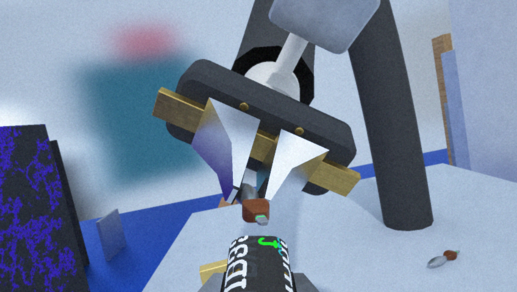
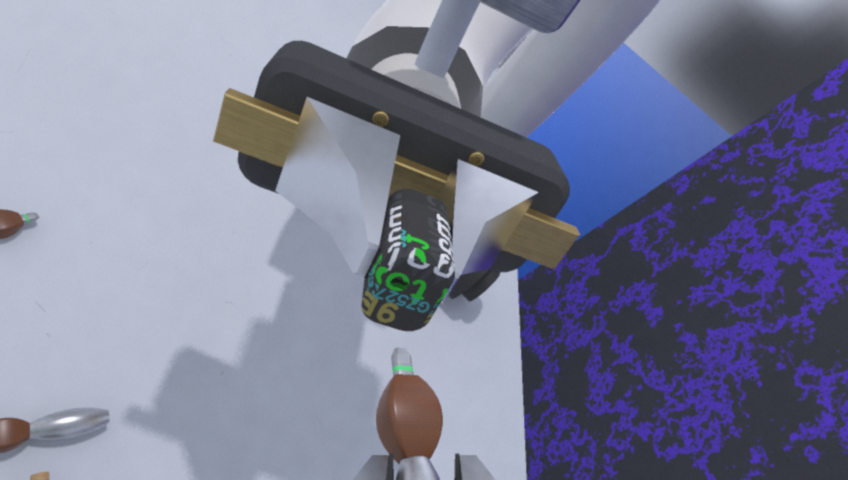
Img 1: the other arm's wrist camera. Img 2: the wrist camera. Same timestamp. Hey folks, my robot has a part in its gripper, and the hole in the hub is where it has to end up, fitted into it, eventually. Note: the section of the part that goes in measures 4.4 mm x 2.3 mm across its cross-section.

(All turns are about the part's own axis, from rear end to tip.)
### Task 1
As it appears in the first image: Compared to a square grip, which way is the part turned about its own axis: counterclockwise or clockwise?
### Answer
counterclockwise
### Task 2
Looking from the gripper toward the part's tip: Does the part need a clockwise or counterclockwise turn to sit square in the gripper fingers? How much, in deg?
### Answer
24° counterclockwise
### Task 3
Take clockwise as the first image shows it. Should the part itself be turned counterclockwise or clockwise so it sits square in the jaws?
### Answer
clockwise
